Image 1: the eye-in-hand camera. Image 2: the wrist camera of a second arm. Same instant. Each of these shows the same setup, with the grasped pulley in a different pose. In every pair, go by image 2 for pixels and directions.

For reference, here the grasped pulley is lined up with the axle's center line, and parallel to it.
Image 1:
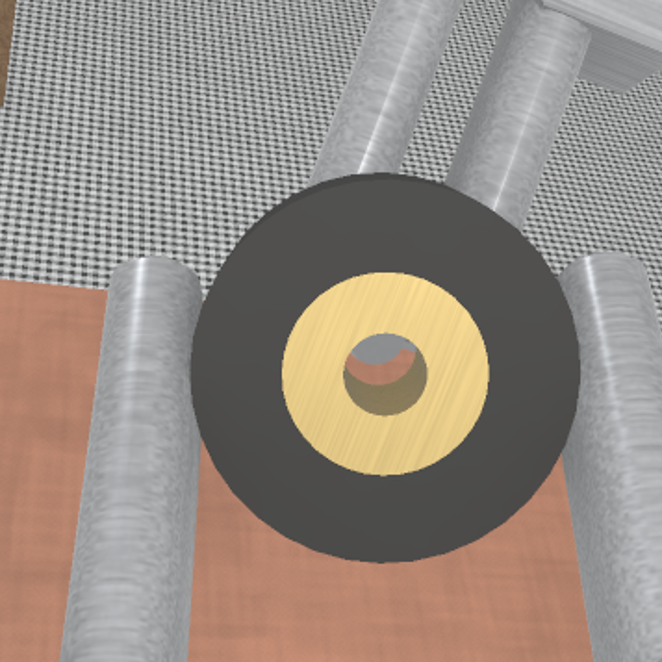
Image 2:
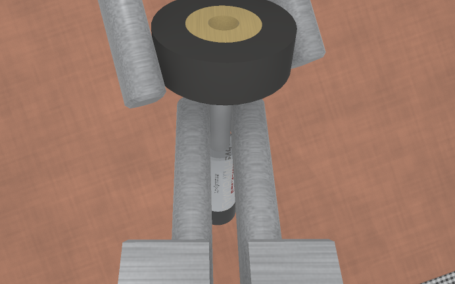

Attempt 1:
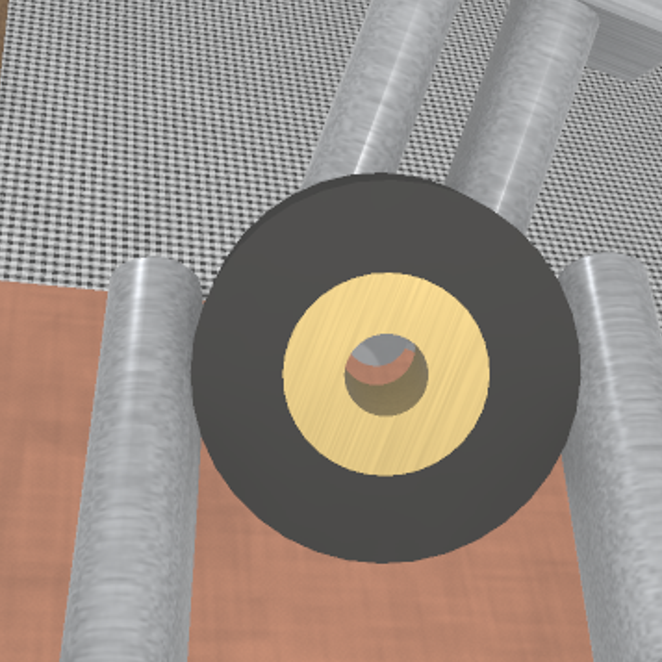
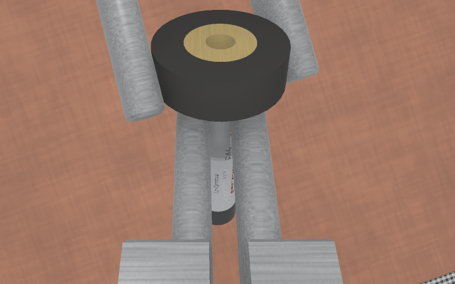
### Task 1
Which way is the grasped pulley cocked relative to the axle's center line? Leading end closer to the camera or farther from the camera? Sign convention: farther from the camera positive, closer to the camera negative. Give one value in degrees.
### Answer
0

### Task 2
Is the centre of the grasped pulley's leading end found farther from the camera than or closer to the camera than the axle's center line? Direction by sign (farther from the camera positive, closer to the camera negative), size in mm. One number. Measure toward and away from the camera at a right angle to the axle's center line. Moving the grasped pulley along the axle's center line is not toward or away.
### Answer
1
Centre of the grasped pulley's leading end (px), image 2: (219, 80)
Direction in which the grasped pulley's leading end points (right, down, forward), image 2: [0.01, 0.80, 0.60]
